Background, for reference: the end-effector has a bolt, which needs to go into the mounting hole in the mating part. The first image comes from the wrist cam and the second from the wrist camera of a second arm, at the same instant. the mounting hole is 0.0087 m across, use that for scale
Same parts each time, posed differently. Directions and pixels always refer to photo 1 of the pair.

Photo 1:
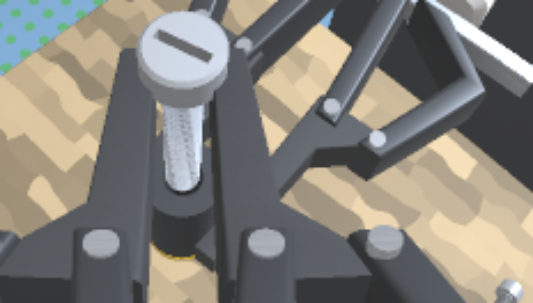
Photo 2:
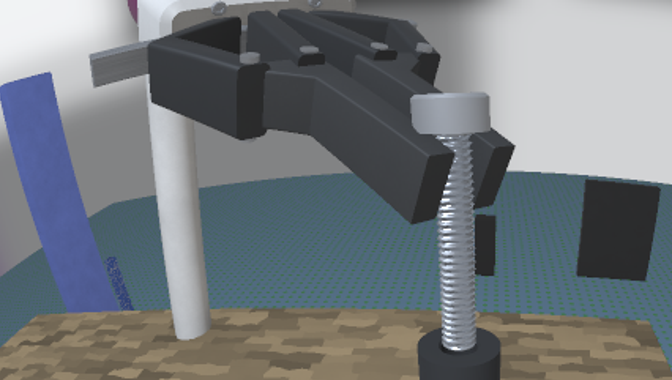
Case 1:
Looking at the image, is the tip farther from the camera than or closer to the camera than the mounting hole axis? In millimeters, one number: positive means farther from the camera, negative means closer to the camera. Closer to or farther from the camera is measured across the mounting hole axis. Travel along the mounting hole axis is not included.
0.0
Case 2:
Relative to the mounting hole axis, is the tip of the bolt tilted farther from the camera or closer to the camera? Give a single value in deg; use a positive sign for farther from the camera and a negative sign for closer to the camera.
0
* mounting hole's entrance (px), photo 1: [182, 177]
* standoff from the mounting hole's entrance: 0.4 mm

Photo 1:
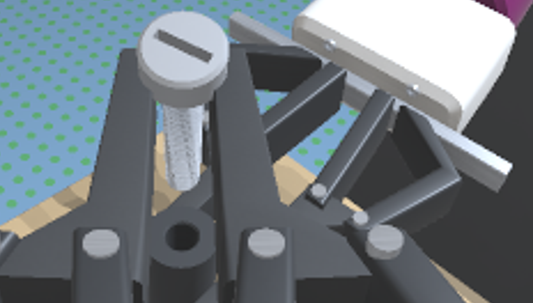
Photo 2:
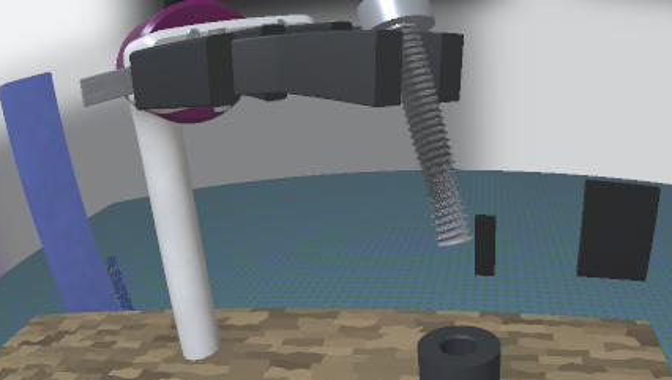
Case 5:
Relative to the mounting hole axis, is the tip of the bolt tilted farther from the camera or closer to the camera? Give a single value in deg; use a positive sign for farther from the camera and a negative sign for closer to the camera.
17
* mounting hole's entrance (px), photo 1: [181, 236]
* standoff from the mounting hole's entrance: 24.8 mm

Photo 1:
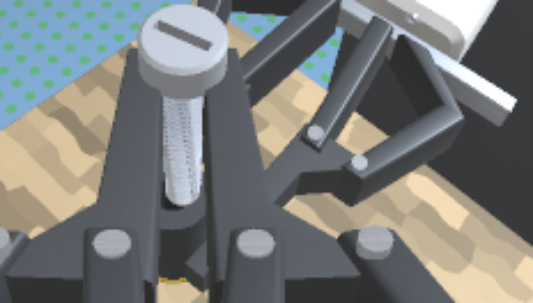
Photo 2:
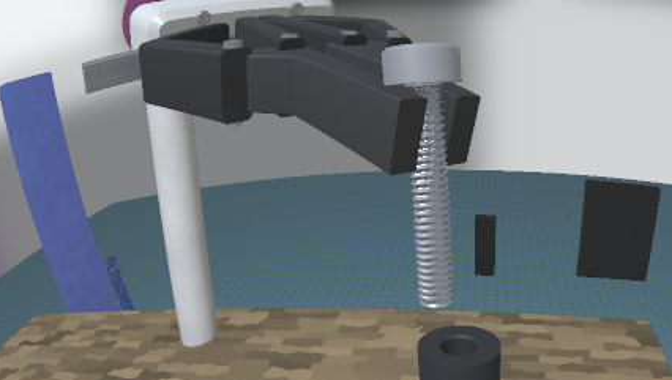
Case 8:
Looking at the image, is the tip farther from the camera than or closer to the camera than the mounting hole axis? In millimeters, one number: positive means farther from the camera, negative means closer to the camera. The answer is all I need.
-4.7
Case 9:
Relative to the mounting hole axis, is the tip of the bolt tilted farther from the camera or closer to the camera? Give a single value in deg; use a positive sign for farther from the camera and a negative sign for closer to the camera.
0
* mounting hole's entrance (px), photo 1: [172, 193]
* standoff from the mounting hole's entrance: 10.3 mm

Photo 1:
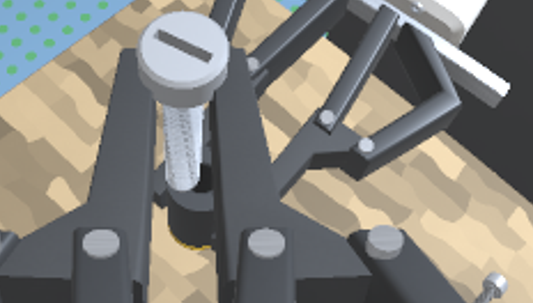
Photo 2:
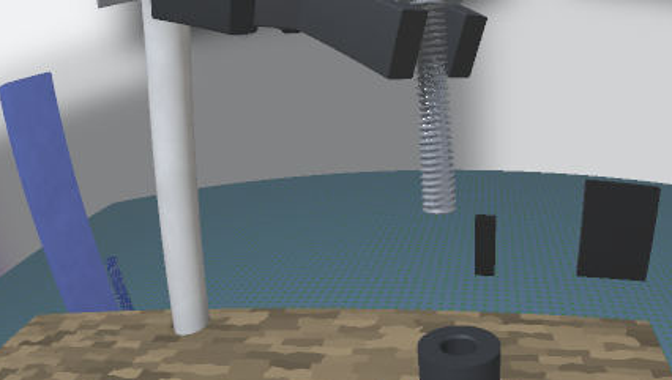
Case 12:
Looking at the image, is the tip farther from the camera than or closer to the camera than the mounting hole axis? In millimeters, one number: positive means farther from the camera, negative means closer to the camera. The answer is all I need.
-11.7
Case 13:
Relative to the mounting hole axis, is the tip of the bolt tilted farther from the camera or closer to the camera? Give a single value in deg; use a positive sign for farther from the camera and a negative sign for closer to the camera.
0
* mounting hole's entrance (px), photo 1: [201, 178]
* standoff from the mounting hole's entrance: 29.1 mm
